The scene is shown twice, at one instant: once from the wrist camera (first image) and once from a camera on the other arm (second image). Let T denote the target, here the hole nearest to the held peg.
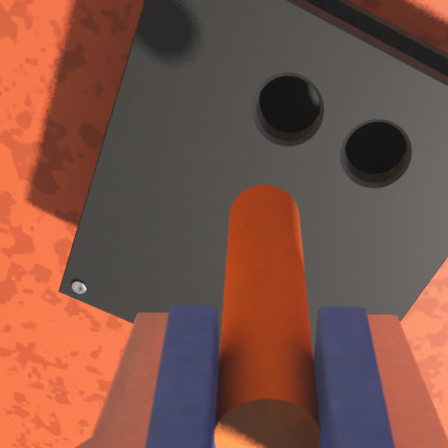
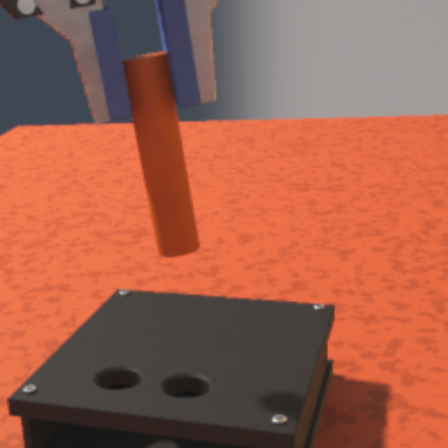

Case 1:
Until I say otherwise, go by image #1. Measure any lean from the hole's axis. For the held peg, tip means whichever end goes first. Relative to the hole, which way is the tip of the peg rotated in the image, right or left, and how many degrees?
Left, 7 degrees
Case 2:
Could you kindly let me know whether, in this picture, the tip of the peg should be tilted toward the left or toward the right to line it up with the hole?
The tip should be tilted toward the right.
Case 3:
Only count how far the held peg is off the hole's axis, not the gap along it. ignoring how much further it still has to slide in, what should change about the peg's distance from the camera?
make it closer
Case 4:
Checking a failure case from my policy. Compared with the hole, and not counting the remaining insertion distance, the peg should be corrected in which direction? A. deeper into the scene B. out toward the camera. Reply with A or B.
B
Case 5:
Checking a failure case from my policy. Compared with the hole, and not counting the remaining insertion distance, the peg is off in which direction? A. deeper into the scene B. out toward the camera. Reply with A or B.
A
